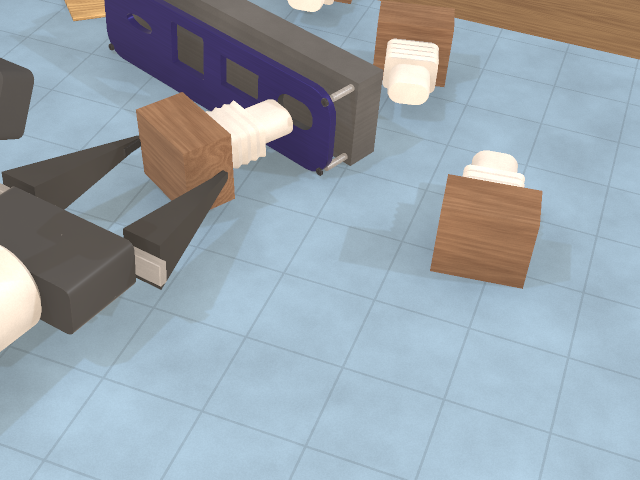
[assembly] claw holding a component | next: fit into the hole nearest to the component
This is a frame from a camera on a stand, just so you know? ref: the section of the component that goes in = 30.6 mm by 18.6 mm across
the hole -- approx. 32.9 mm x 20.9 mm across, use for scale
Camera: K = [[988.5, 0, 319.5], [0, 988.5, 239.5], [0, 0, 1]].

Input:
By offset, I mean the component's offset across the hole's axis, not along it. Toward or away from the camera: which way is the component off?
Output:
Away from the camera
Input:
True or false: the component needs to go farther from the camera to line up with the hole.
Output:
False
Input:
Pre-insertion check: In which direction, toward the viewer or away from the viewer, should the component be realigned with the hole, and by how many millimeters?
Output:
Toward the viewer, 5.3 mm
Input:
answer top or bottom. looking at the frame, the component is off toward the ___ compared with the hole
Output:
top
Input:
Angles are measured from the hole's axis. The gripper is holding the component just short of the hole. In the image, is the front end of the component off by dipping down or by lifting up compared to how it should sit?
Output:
down
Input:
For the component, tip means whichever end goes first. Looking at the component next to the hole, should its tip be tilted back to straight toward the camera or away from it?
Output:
Its tip should be tilted back away from the camera.
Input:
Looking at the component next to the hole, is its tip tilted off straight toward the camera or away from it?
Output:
Its tip is tilted off toward the camera.
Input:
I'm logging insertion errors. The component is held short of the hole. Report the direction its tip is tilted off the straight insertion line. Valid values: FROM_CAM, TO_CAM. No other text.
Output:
TO_CAM
